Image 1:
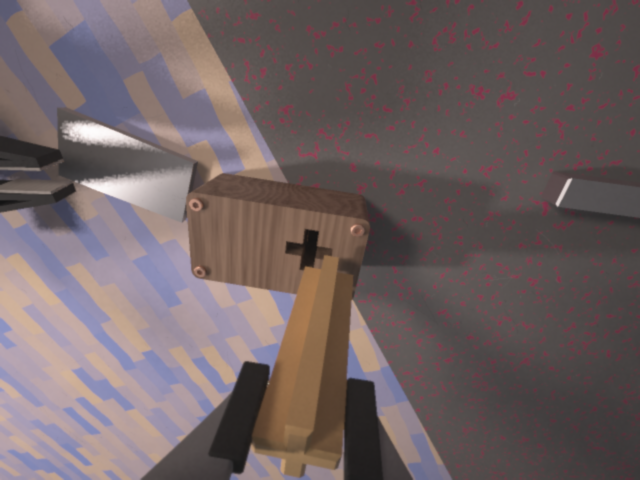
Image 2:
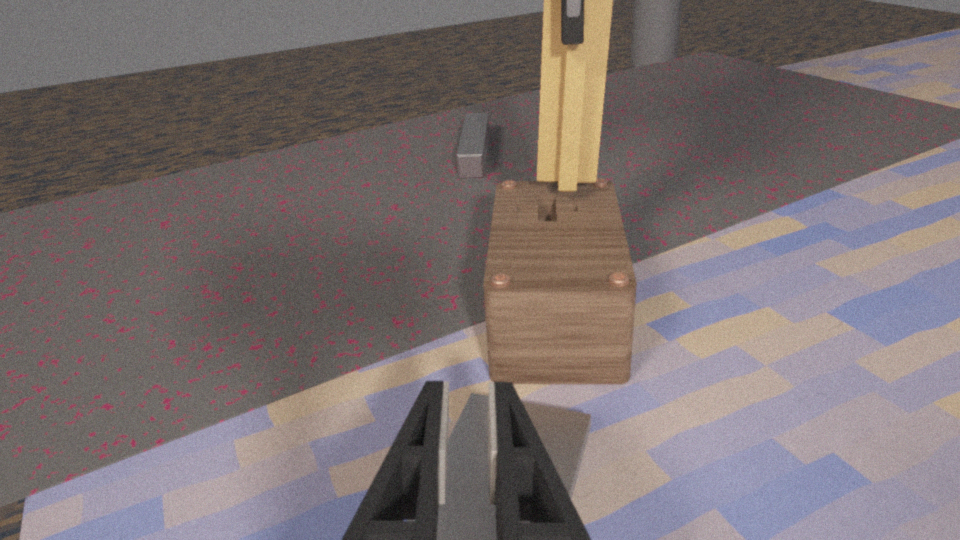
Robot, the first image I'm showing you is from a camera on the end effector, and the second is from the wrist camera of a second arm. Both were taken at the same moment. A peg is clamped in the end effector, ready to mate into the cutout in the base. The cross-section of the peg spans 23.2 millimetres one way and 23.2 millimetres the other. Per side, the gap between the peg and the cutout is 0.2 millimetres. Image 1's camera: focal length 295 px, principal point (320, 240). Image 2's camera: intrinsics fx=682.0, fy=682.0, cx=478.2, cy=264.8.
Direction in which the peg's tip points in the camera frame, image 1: [0.13, -0.48, 0.87]
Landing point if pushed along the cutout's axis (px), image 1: (329, 267)
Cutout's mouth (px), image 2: (547, 207)
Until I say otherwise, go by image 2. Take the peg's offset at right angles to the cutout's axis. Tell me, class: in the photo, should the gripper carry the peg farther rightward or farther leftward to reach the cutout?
It should carry it farther leftward.
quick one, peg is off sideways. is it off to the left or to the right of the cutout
to the right
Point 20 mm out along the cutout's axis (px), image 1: (303, 273)
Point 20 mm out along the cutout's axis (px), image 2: (546, 159)
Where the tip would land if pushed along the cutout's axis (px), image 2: (565, 195)
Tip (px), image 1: (328, 274)
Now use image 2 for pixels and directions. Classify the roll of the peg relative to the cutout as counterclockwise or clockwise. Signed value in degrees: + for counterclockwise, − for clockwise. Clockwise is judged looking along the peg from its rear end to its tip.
1
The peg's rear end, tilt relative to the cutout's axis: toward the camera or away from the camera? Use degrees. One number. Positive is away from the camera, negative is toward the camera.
-2
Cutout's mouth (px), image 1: (309, 251)
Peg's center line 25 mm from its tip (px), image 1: (321, 310)
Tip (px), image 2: (565, 180)
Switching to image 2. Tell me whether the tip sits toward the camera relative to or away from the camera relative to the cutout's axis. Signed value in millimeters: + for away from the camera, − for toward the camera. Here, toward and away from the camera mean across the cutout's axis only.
11.5
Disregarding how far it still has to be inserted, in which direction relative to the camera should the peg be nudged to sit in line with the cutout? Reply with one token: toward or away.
toward
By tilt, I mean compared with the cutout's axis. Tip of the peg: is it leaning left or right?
Left.
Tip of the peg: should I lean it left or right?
Right.
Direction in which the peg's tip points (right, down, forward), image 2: [0.01, 0.84, 0.54]
